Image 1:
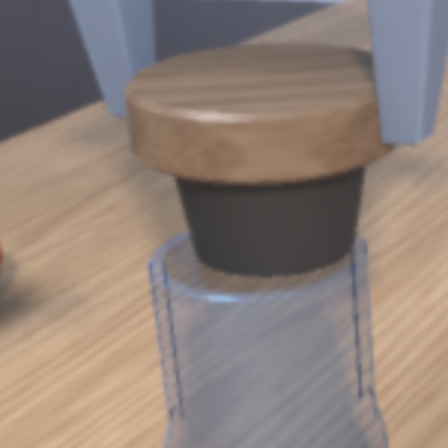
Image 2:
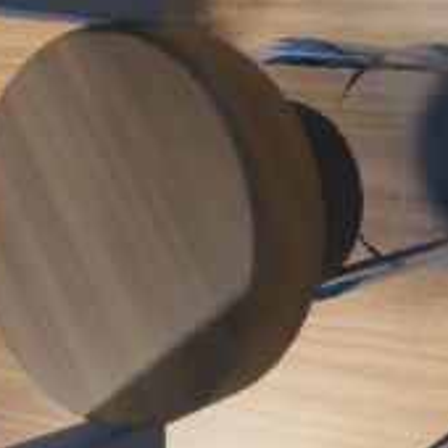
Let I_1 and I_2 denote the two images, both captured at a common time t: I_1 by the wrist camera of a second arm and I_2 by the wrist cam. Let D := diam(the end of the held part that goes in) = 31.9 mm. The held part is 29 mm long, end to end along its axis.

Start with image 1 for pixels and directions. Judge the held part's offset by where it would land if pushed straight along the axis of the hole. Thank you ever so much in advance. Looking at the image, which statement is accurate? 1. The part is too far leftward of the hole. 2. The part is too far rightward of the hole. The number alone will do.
2
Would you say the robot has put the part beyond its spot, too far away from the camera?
No
